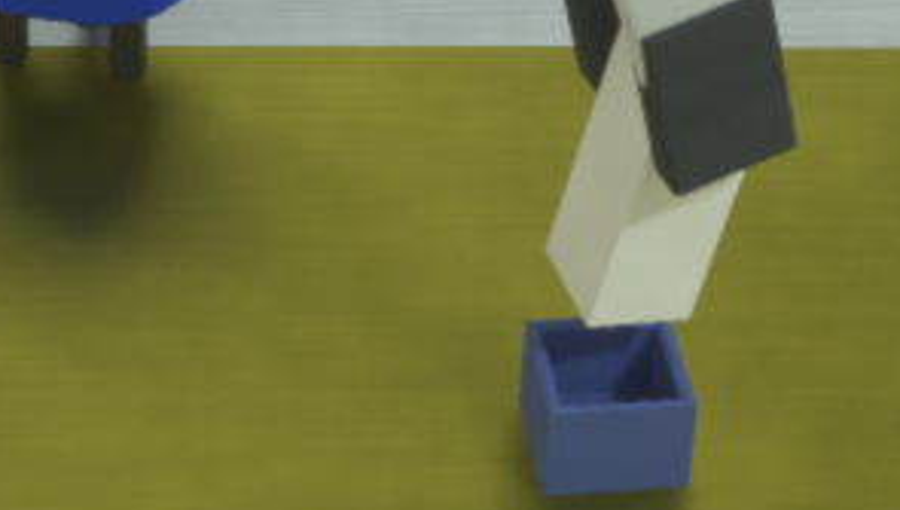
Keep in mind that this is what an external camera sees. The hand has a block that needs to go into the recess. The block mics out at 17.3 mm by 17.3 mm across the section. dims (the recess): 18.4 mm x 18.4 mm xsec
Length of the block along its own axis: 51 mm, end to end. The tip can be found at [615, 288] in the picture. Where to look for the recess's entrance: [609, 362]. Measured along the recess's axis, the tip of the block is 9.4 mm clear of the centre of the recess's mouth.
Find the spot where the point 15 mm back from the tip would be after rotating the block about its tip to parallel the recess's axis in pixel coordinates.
[622, 207]

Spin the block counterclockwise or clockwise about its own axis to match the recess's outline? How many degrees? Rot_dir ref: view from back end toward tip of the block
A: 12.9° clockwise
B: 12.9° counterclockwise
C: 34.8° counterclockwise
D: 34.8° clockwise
A

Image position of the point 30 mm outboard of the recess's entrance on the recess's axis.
[624, 200]

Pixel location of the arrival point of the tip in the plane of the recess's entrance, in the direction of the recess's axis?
[610, 337]

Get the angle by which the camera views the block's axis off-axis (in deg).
51.4°

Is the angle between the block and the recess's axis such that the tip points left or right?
Left

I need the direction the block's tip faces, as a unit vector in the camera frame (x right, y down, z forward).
[-0.25, 0.82, 0.52]

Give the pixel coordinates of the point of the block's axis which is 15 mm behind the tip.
[641, 214]

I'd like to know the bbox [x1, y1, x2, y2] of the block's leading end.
[551, 250, 679, 326]

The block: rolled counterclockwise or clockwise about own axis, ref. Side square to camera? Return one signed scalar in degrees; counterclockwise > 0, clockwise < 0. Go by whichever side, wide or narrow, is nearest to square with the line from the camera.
+35.9

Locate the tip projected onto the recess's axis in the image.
[614, 312]

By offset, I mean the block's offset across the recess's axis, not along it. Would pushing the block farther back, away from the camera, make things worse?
Yes

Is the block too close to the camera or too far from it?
Too far
